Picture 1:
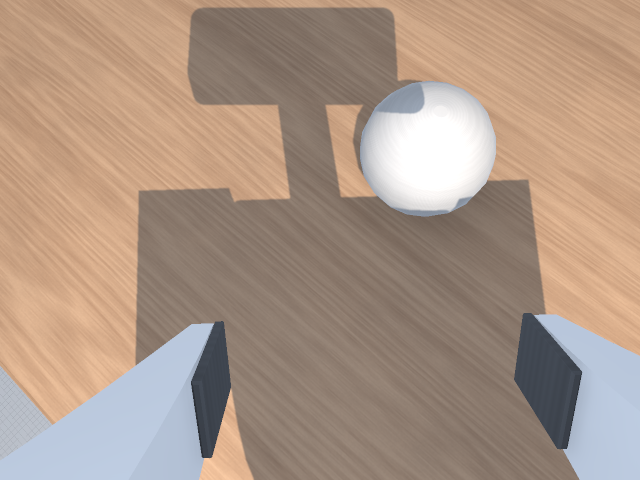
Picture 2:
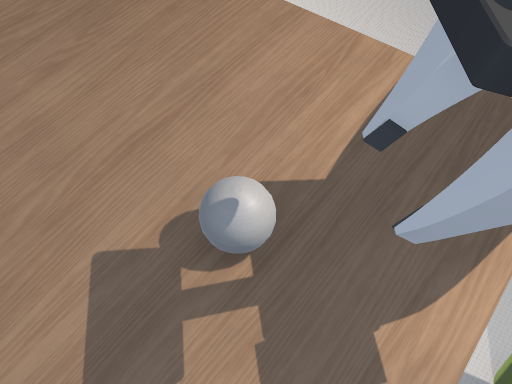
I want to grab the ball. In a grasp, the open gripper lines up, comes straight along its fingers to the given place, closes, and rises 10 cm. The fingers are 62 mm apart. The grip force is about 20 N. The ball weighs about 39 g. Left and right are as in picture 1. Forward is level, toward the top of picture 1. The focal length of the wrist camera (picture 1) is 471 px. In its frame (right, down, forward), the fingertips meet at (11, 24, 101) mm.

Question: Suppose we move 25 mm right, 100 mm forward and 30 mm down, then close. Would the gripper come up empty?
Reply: Yes.

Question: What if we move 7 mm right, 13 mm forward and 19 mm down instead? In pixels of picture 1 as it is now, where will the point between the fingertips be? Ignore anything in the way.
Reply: (390, 309)

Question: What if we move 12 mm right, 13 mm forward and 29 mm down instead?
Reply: (402, 313)

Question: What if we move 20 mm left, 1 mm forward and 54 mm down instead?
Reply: (295, 366)

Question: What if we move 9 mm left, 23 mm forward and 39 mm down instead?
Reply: (329, 287)

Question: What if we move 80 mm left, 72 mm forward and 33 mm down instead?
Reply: (115, 141)

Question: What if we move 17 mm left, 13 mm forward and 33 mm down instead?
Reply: (303, 319)

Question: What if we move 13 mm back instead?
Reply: (374, 414)

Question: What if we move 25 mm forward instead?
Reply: (368, 238)
